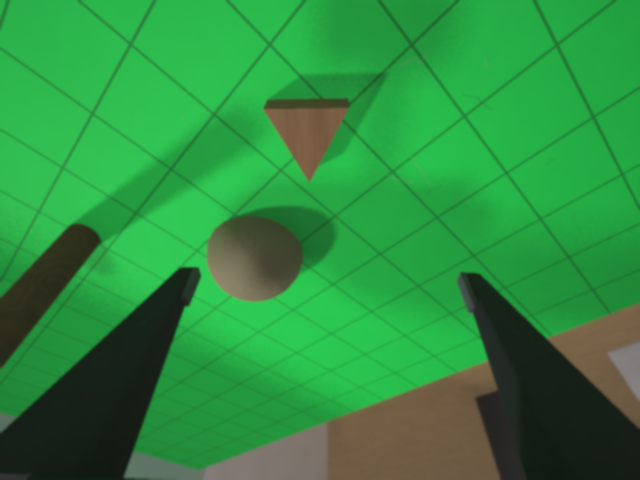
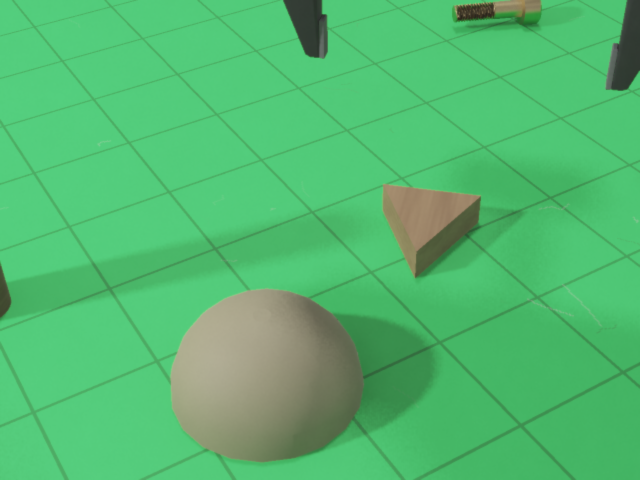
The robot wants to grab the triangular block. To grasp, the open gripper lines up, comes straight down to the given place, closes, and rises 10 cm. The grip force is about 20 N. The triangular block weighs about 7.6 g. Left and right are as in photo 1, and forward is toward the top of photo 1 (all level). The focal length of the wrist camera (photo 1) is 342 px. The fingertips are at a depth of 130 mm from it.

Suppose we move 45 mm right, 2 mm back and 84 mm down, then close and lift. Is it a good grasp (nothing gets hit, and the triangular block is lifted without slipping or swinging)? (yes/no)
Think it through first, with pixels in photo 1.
Open fingertips: (323, 169) and (497, 171)
Their height above the table: 9 mm
Way in: a finger hits the triangular block at (315, 170).
Answer: no

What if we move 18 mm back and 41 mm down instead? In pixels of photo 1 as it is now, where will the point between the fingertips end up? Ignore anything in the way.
(328, 239)

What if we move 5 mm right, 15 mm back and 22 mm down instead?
(338, 260)

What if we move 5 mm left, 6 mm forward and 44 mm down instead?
(318, 194)

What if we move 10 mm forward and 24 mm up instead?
(327, 307)
